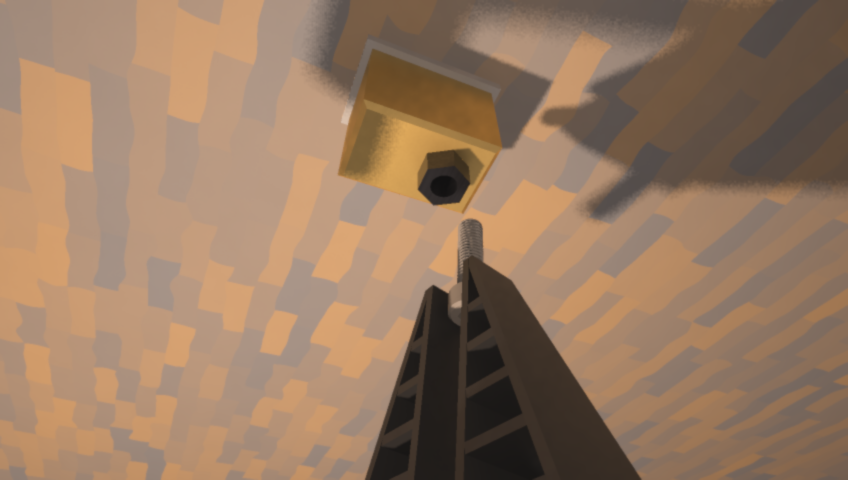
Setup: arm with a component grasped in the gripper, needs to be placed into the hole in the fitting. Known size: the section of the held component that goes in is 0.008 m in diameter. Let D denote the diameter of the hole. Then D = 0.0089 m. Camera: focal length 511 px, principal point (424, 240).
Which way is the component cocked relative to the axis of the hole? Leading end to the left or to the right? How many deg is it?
4° right
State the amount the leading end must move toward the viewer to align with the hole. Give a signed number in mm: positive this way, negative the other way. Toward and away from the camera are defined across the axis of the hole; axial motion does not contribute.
+8.6
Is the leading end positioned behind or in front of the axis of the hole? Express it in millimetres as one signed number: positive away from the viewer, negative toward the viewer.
+8.6
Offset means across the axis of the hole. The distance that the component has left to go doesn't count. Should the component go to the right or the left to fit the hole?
It should go to the left.
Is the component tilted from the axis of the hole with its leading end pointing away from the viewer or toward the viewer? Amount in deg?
1° toward
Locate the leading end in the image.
(470, 226)
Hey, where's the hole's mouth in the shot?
(443, 186)
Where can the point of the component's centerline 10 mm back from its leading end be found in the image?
(470, 249)
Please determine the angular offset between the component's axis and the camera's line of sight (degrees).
43
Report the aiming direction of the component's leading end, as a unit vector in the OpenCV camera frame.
[0.06, -0.70, 0.71]
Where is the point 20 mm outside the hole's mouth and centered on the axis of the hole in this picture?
(445, 227)
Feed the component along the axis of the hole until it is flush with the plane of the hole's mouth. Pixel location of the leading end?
(468, 205)
